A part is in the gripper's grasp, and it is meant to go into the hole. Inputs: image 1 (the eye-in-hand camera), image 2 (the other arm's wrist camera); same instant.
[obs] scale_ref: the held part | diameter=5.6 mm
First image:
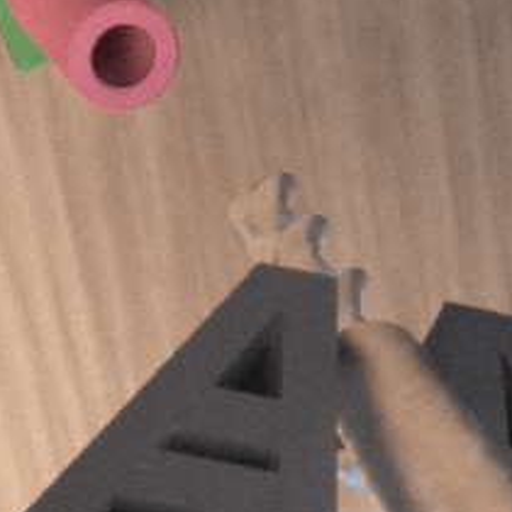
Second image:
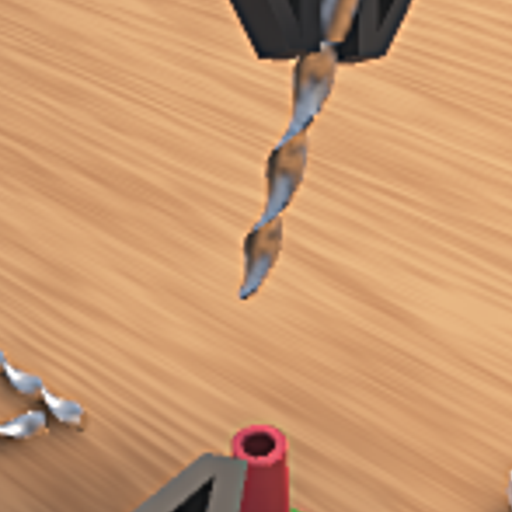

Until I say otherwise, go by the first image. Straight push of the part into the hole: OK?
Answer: Not yet. Tilt the part's back end 13° to the right and 10° toward the bottom of the picture, pivoting on its leading end. Then push it straight in.
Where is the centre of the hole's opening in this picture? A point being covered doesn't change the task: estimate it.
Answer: x=125, y=57
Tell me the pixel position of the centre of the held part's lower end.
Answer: x=263, y=199
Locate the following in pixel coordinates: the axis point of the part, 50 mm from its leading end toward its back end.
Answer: x=402, y=422
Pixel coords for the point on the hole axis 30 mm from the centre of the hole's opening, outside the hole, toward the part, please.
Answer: x=237, y=171
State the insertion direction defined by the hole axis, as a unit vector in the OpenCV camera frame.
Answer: [-0.29, -0.35, 0.89]
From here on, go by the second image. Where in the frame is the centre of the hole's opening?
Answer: x=258, y=443
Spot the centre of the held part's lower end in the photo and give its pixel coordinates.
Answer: x=248, y=290
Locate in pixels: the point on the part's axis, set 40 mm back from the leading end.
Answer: x=320, y=50
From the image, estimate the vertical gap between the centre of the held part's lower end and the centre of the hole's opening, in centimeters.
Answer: 3.58 cm
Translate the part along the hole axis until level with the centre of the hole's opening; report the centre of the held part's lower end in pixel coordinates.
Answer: x=259, y=443
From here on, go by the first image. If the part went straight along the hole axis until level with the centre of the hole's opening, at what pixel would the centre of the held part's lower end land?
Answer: x=124, y=57
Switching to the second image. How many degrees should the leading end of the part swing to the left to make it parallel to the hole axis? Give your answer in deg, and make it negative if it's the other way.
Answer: -17
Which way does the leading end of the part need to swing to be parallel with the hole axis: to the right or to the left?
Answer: Right
